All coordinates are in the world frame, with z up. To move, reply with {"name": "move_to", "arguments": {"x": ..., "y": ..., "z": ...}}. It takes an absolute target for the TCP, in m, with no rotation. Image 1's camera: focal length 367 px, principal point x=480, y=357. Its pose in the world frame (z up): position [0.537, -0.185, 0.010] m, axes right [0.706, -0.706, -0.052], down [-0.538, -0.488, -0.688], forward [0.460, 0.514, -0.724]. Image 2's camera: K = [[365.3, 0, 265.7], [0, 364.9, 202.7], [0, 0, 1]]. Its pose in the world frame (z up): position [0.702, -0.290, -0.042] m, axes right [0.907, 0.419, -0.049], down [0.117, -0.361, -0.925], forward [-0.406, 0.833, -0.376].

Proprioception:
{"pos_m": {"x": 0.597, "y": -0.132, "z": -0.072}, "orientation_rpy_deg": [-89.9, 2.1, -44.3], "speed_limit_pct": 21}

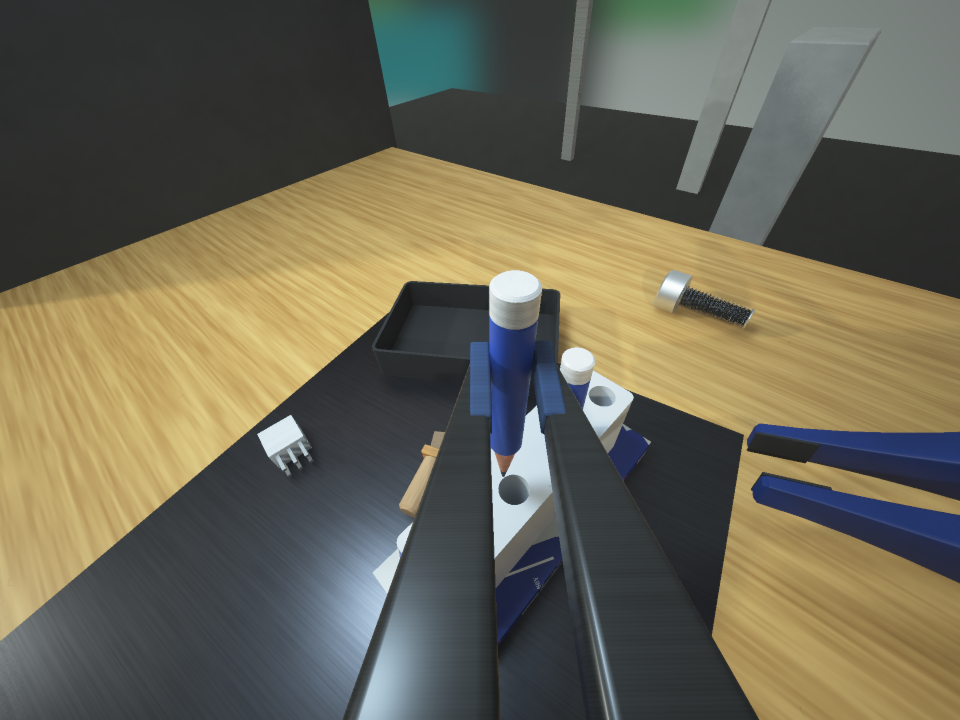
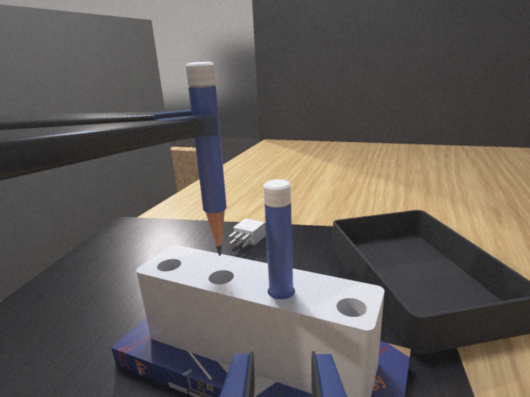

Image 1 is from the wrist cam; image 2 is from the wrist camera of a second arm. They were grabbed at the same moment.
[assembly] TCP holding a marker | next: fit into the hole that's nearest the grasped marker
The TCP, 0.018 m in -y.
{"name": "move_to", "arguments": {"x": 0.597, "y": -0.150, "z": -0.072}}

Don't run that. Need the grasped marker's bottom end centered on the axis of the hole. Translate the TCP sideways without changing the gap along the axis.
{"name": "move_to", "arguments": {"x": 0.599, "y": -0.137, "z": -0.072}}
